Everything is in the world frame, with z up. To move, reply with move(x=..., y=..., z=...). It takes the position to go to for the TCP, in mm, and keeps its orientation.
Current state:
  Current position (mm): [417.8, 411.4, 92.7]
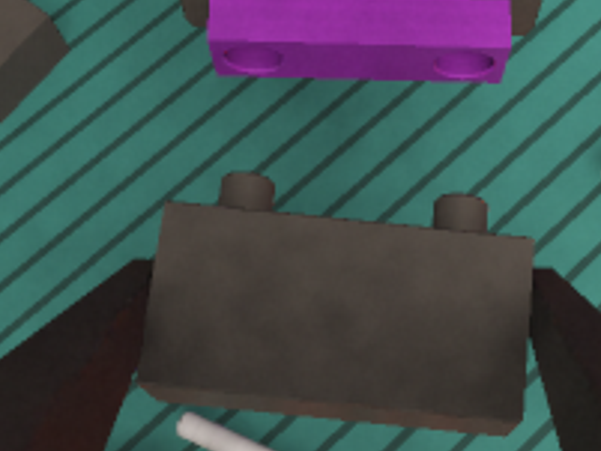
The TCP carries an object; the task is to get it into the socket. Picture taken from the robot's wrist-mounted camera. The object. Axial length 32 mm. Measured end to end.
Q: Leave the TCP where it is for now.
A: move(x=417.8, y=411.4, z=92.7)
